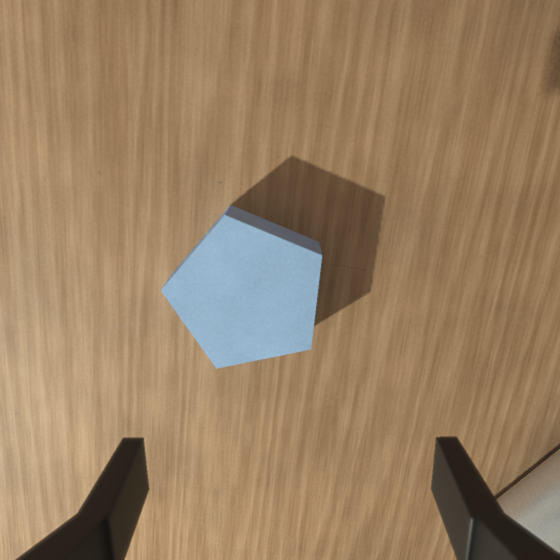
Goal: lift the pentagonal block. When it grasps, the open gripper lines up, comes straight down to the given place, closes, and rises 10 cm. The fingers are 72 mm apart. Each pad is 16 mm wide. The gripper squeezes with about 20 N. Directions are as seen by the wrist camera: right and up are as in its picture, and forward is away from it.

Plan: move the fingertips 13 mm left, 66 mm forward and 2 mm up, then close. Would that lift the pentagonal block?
No

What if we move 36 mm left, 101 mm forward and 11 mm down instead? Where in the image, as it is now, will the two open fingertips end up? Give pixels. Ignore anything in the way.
[122, 411] and [285, 410]

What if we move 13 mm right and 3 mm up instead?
[197, 452] and [484, 451]
